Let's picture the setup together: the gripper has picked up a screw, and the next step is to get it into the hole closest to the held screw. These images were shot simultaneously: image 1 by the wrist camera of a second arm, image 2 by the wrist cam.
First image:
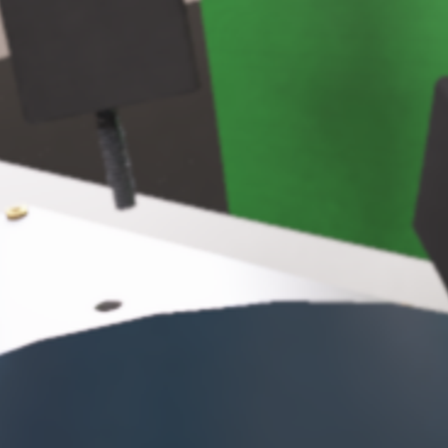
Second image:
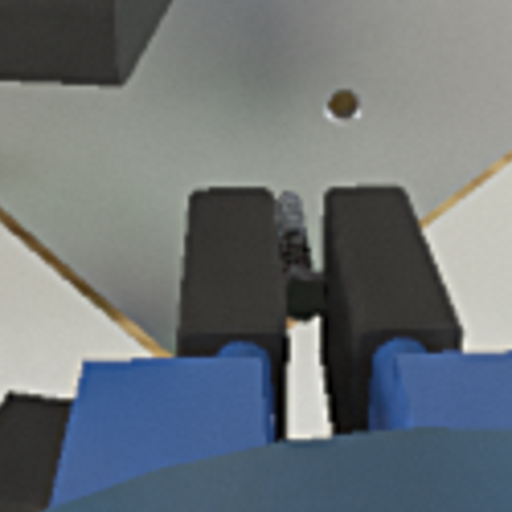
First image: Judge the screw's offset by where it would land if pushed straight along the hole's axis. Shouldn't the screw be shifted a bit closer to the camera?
No

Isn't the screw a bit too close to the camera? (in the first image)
Yes

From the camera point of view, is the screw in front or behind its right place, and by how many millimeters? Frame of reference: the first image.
In front, 11.0 mm

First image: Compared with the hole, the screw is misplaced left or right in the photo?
Right

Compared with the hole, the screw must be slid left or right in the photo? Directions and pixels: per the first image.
Left

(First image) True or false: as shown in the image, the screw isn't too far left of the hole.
True
